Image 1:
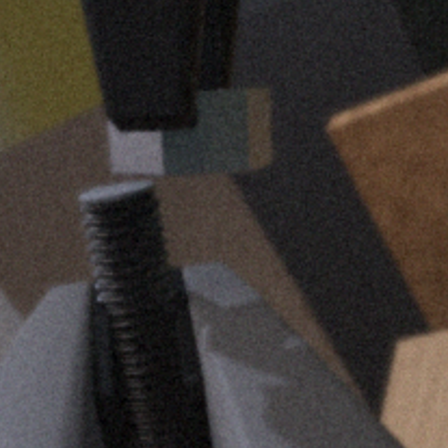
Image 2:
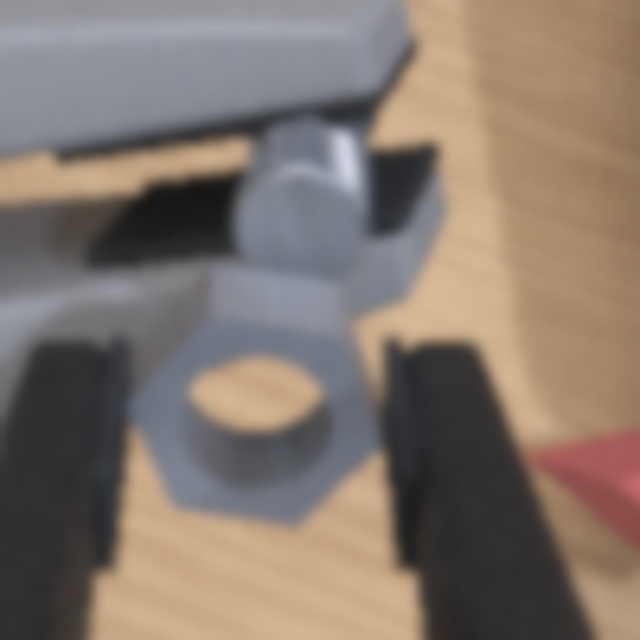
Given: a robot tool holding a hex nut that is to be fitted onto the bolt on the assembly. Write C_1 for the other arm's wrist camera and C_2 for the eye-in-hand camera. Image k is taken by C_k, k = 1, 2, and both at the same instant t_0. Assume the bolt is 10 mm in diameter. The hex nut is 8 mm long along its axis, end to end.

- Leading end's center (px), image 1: (193, 169)
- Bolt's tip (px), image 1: (117, 188)
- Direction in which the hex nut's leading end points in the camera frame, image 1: [0.05, 0.96, 0.26]
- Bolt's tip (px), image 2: (300, 232)
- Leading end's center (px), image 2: (255, 366)
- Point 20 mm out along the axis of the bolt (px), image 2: (290, 336)
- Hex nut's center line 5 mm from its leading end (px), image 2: (255, 400)
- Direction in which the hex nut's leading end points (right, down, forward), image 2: [0.00, -0.49, 0.87]
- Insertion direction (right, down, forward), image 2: [0.05, -0.40, 0.91]
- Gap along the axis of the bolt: 1.5 mm
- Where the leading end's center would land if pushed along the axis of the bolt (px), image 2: (256, 359)
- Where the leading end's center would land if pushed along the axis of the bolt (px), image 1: (195, 182)
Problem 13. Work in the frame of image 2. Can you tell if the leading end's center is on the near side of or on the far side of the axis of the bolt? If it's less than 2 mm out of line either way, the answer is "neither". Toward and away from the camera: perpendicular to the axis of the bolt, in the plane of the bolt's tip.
Far side
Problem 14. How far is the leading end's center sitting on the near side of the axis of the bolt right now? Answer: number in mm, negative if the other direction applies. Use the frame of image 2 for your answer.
-10.3
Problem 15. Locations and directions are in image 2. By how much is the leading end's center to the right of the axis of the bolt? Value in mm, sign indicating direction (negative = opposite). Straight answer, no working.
-2.1
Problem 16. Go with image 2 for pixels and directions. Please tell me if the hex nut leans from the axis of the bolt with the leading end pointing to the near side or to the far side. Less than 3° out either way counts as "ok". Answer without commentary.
Near side
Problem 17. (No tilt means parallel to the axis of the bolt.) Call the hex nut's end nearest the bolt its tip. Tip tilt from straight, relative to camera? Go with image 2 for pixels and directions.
6° toward the camera.
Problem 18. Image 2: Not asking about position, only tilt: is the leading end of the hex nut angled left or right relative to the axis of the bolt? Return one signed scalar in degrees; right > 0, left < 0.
-4
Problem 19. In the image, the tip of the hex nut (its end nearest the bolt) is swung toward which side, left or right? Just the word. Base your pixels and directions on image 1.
left
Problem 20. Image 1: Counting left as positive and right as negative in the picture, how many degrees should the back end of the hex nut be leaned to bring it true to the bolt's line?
6°
